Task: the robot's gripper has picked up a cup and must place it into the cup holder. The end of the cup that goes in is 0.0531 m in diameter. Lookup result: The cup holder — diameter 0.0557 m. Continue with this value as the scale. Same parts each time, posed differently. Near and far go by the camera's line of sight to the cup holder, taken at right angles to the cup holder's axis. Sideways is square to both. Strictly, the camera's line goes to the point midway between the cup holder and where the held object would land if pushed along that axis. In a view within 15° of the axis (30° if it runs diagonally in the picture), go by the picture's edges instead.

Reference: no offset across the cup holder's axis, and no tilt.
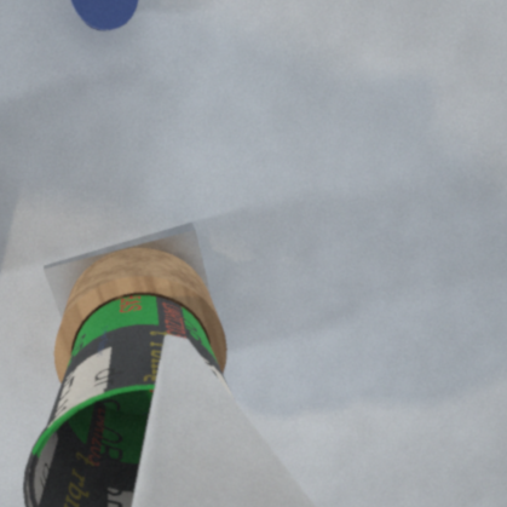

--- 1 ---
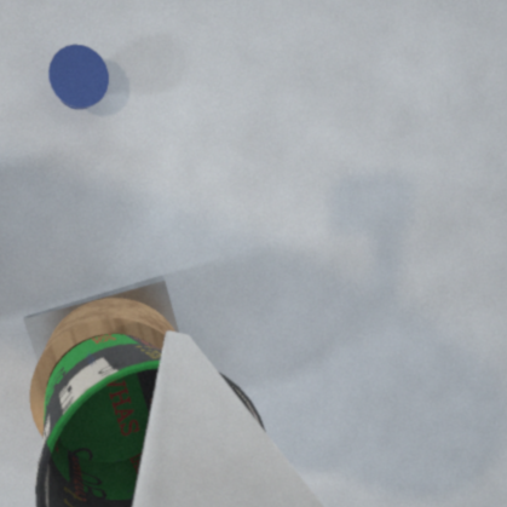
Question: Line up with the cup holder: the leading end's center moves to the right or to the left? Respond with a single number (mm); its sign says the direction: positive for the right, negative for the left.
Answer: 0.1
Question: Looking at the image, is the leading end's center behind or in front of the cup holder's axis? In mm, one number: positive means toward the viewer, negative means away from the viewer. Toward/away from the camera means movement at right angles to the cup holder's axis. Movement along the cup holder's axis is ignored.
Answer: 2.8
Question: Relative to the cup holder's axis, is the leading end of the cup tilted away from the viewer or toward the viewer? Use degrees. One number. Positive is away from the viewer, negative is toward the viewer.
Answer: 7
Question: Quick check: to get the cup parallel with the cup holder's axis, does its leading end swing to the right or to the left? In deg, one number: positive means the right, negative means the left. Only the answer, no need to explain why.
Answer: 11
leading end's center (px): [113, 399]
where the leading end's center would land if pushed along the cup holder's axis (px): [113, 391]
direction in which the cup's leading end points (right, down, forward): [-0.31, -0.10, 0.95]

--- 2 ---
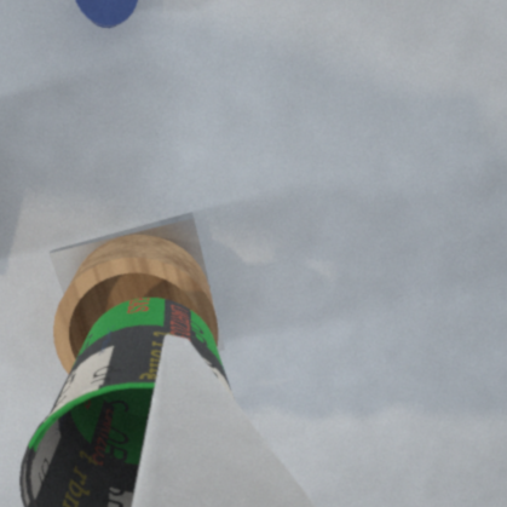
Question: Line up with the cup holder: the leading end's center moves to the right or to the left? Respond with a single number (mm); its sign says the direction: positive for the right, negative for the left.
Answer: -6.7
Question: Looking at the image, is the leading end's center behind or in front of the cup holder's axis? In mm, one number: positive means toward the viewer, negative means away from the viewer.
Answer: -4.1
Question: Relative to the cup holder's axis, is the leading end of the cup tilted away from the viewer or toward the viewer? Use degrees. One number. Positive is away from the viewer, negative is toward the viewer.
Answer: 0
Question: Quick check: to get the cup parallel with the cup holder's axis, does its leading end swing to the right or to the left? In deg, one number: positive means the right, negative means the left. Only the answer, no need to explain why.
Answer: 0
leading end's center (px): [150, 360]
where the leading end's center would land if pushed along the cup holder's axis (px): [151, 347]
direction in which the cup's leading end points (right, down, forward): [-0.04, -0.35, 0.94]

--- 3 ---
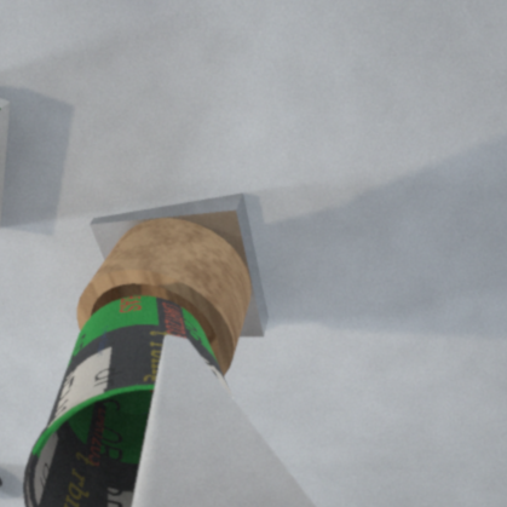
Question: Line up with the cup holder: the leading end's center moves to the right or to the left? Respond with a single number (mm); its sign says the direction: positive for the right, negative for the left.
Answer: 0.3
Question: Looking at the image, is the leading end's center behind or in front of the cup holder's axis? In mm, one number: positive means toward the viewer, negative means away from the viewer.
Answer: 0.3
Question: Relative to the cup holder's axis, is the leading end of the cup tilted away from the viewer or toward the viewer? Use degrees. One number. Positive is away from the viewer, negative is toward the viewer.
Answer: 25
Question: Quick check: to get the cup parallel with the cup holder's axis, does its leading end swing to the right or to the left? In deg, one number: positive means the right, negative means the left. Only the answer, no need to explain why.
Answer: 13
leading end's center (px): [142, 358]
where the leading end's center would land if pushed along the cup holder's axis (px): [152, 336]
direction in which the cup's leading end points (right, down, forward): [-0.10, -0.37, 0.93]

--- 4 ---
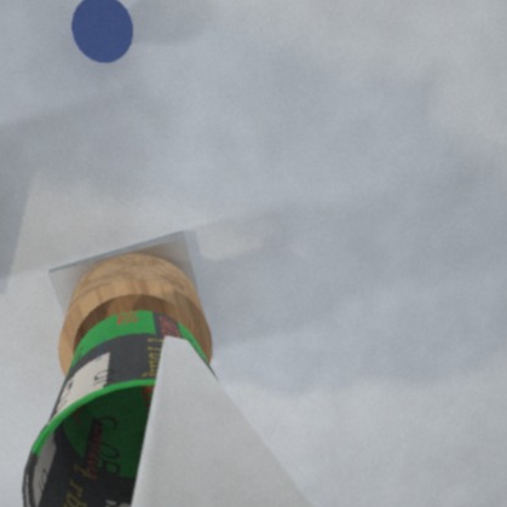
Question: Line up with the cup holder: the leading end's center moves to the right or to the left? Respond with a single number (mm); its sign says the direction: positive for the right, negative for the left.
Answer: -0.7
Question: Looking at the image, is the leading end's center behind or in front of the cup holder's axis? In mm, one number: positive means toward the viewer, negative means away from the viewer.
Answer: 2.7
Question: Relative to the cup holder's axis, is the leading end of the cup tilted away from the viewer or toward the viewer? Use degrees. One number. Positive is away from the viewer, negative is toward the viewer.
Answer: 5
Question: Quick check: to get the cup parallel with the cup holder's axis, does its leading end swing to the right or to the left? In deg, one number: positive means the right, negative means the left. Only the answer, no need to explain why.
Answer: 1
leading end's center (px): [138, 373]
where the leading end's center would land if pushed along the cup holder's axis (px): [138, 346]
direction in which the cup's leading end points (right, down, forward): [-0.12, -0.28, 0.95]

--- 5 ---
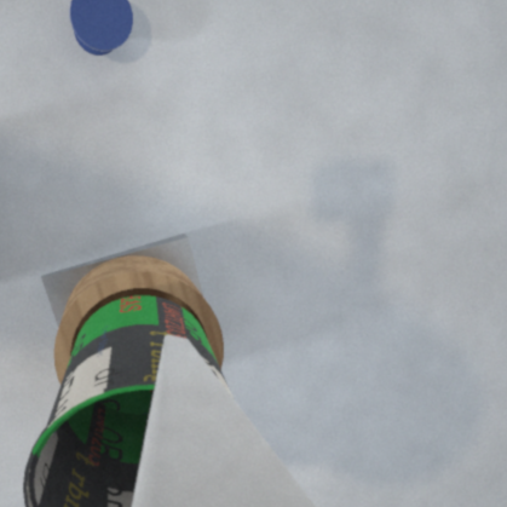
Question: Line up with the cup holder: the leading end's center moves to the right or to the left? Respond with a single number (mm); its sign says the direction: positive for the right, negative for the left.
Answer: -0.3
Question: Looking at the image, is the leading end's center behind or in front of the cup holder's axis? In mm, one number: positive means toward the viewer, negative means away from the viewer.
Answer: 0.0
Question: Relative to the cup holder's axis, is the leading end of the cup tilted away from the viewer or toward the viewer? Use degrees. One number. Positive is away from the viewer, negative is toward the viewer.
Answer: -7
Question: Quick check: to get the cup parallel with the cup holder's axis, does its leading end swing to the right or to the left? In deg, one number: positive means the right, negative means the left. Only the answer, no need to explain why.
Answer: -3
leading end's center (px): [142, 358]
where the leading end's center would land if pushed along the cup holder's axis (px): [141, 354]
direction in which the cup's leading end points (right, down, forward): [-0.10, -0.37, 0.93]

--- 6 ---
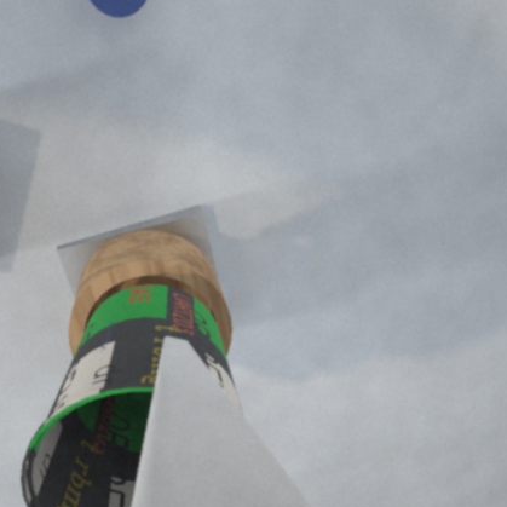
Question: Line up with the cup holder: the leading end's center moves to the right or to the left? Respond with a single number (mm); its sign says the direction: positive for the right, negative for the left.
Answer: -0.4
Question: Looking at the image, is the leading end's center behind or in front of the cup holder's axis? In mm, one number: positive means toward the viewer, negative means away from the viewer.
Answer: 3.1
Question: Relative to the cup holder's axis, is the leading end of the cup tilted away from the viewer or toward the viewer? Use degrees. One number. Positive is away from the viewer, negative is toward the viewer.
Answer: 0
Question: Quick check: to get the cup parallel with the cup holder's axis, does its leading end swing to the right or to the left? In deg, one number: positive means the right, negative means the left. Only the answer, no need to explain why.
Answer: -3
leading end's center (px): [152, 346]
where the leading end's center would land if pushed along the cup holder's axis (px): [152, 330]
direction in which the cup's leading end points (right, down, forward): [-0.03, -0.42, 0.91]

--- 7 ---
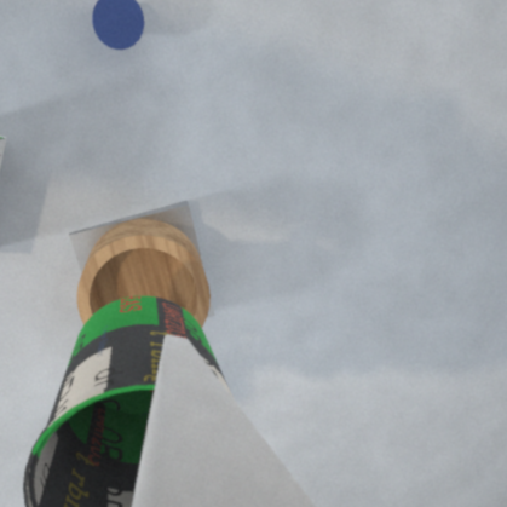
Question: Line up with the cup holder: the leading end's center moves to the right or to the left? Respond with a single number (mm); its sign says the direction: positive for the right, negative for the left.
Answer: 0.0
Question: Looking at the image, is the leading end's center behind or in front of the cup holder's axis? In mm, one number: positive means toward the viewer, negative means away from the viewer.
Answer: 0.0
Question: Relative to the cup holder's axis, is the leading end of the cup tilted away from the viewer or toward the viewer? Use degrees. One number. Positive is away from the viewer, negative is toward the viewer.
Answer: -1
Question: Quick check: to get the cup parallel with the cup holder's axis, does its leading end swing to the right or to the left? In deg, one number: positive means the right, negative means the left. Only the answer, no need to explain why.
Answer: 2
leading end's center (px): [142, 358]
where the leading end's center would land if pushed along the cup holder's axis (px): [144, 300]
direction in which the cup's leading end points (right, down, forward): [-0.10, -0.37, 0.93]
